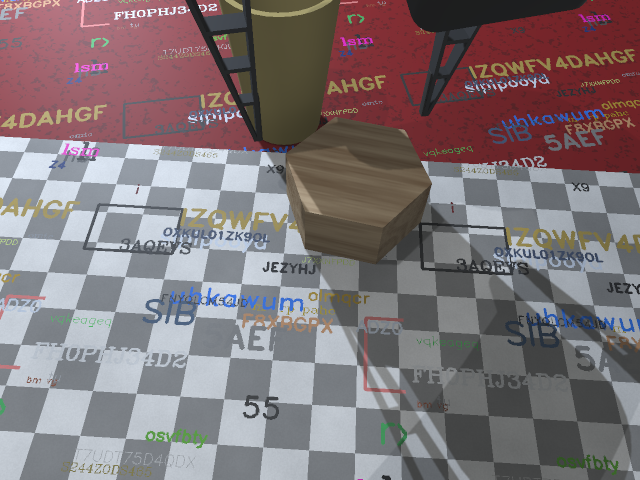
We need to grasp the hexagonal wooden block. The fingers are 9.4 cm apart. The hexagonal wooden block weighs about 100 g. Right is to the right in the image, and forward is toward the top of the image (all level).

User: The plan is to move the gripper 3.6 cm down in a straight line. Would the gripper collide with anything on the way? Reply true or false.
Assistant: false
